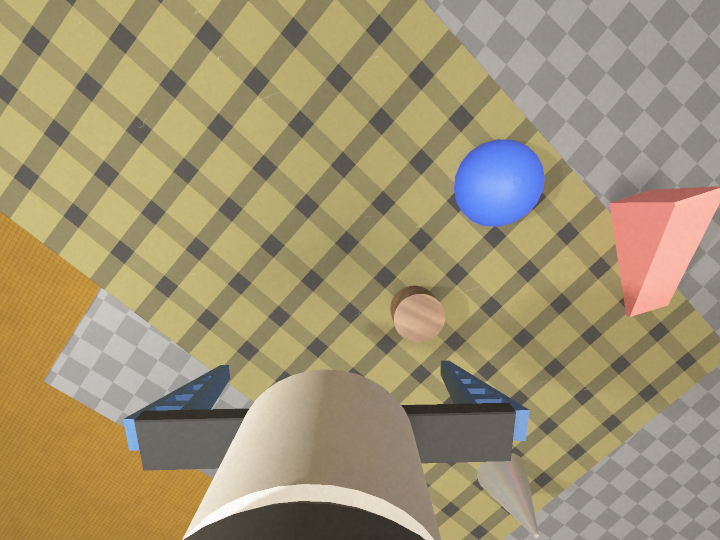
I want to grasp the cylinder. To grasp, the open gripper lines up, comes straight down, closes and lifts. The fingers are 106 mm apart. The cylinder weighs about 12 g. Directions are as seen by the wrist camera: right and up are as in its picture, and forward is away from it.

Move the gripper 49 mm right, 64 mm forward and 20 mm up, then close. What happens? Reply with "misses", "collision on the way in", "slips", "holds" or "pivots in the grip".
holds

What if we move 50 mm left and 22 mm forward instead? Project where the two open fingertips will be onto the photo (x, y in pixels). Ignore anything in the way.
(157, 359) and (343, 355)

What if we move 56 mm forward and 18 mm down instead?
(264, 371) and (419, 368)

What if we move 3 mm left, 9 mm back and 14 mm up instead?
(214, 347) and (438, 343)
